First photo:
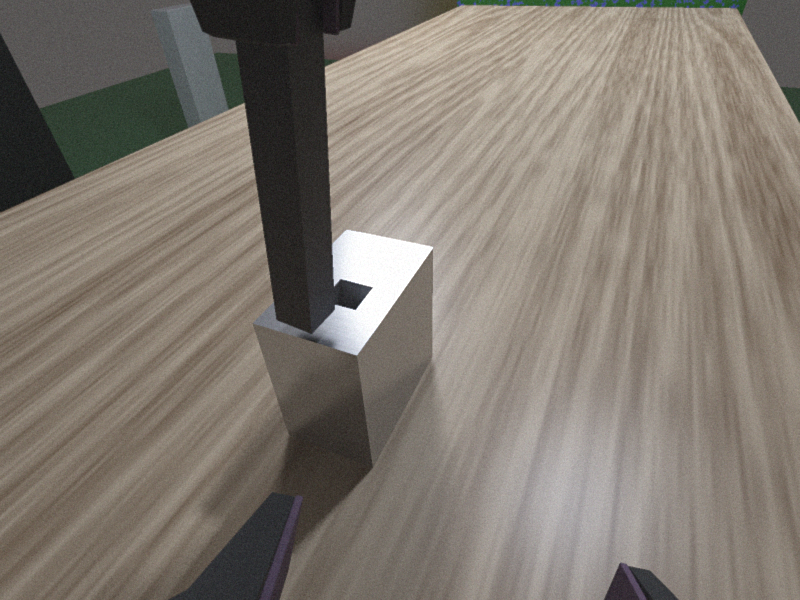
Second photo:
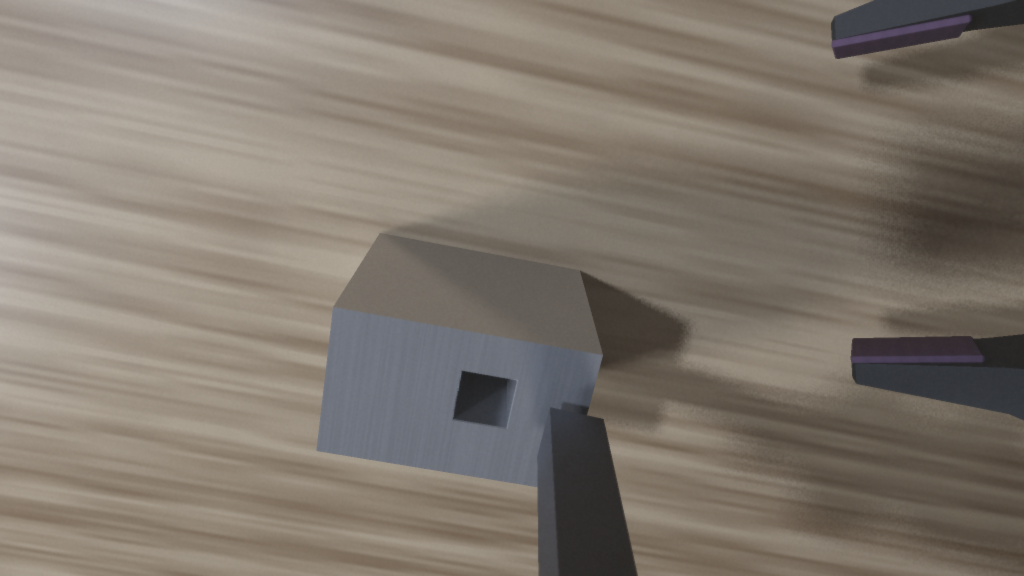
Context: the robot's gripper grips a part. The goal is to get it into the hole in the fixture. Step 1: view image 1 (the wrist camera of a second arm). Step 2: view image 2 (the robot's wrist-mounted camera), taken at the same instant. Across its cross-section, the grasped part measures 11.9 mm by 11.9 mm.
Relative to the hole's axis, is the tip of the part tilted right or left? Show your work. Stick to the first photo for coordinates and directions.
Tip at [306, 316]
50 mm back along its center line: [290, 143]
If it were straight, that would be at [267, 144]
The difference has a component of 22.1 px right
At about 4.65 px/mm, that's 22.1 / 4.65 = 4.8 mm
Its rear end leans asin(4.8 / 50) = 6° that way, so its tip points left
Answer: left
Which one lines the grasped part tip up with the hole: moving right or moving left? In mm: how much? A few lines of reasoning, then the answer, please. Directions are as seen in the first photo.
Tip at [306, 316], hole at [347, 293]
Gap along the axis ≈ 5.7 mm
Pushed straight in, it lands at [309, 330]
Its miss has a component of 44.1 px left
Scale that way ≈ 3.28 px/mm
Offset = 44.1 / 3.28 = 13.4 mm
Answer: right, 13.4 mm
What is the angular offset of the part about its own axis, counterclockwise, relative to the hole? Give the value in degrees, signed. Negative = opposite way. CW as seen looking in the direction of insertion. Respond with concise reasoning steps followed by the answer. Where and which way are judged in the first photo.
Across its tip, its midline runs from [290, 309] to [322, 322]
Matched to the hole, that would run from [290, 310] to [322, 321]
So it's rolled about 1° clockwise
Answer: -1
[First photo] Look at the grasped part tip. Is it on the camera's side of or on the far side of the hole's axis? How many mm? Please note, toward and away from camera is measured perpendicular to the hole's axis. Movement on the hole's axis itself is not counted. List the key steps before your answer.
The first photo: tip at [306, 316], hole at [347, 293]
The second photo: tip at [570, 436], hole at [484, 400]
Let g be the gap along the axis, d the offset away from the first photo's camera, and s the offset to the right in the first photo
s ≈ -13.4 mm
In the first photo it looks -4.6 mm out along the axis: 0.79 g + 0.61 d + 0.03 s = -4.6
In the second photo it looks 19.0 mm across the axis (right is positive): -0.86 d - 0.51 s = 19.0
Solving: g = 5.6 mm, d = -14.1 mm
Answer: camera's side, 14.1 mm
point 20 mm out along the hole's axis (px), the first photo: [340, 240]
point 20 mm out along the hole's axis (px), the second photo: [480, 450]
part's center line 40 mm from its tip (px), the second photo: [582, 549]
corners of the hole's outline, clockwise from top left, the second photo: [462, 371], [517, 380], [506, 428], [452, 419]
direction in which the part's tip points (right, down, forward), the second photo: [0.03, -0.26, 0.96]
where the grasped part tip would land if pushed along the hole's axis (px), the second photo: [568, 423]
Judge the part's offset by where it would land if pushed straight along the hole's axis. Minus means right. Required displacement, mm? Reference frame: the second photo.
18.4 mm
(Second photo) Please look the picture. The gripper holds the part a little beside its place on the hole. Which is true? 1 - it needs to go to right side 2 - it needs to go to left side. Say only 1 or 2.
2
